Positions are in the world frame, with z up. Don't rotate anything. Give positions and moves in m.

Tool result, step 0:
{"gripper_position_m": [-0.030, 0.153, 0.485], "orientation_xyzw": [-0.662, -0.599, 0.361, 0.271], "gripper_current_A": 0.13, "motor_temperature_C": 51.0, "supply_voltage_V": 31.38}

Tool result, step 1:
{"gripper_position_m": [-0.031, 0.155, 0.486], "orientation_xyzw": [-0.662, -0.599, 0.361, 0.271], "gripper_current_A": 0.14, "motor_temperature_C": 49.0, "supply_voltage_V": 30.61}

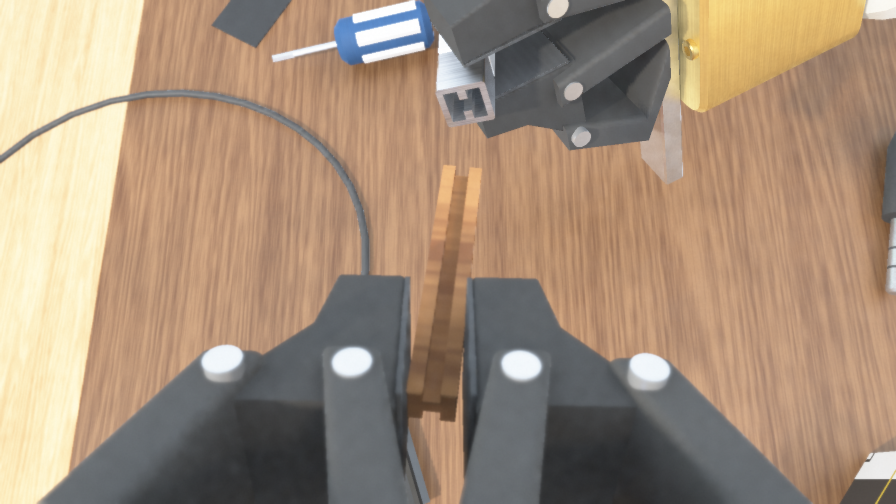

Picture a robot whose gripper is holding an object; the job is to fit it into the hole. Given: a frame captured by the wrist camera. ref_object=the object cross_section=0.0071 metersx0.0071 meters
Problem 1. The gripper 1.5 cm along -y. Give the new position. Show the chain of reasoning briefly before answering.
Now at [-0.031, 0.155, 0.486]
Move by [0.000, -0.015, 0.000]
x: -0.031 + 0.000 = -0.031
y: 0.155 - 0.015 = 0.140
z: 0.486 + 0.000 = 0.486
Answer: [-0.031, 0.140, 0.486]
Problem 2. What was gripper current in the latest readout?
0.14 A
